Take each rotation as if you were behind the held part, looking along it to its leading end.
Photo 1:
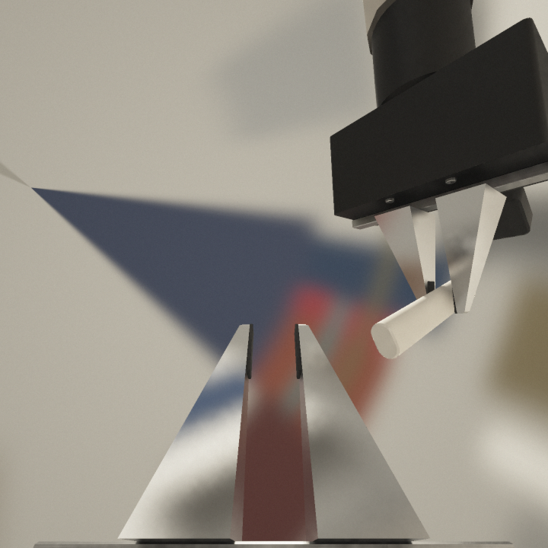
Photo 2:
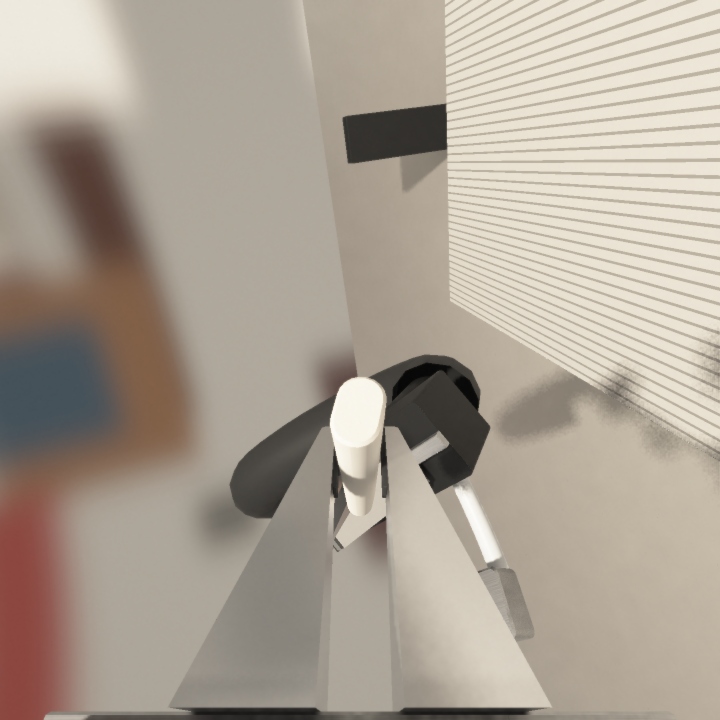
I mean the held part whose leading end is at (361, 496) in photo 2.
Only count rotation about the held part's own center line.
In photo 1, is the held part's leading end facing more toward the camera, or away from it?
toward
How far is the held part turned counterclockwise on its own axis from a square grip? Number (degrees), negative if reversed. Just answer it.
-13
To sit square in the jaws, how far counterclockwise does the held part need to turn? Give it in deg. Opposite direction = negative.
13
